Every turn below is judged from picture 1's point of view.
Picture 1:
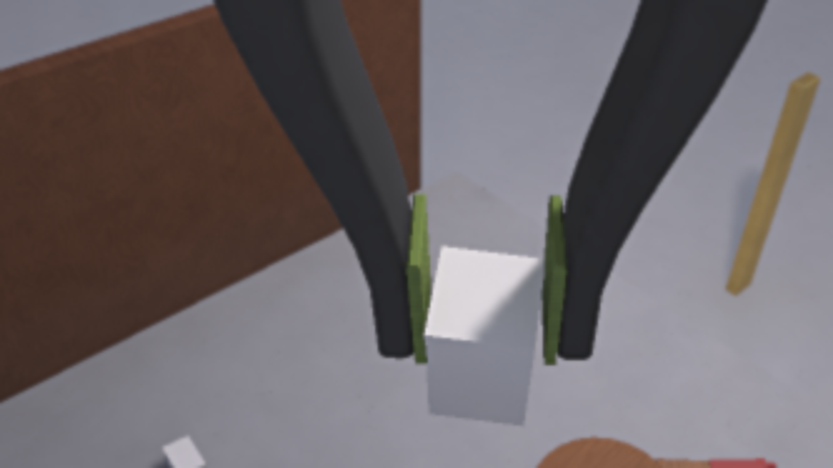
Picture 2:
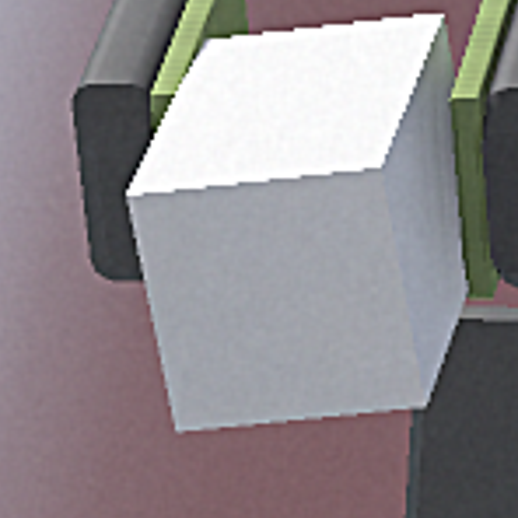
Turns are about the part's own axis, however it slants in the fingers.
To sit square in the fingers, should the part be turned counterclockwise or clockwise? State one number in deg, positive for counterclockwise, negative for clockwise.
7

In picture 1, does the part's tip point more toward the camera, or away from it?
Away
